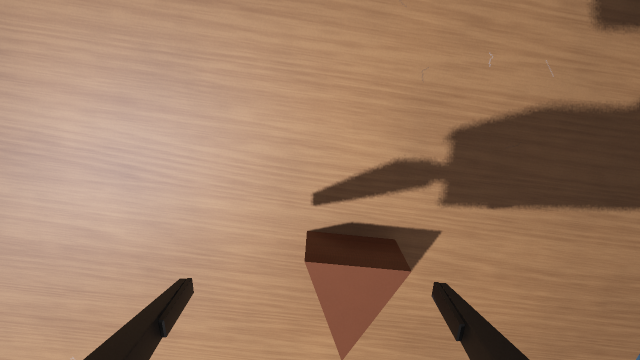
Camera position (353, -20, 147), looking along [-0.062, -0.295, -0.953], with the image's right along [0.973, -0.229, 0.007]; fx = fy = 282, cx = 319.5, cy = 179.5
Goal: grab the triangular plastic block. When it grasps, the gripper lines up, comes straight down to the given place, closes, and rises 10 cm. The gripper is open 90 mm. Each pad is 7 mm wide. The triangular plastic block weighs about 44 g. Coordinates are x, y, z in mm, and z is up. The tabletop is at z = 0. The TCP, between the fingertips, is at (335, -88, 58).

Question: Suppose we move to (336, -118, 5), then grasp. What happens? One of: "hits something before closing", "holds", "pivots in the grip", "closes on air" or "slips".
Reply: holds
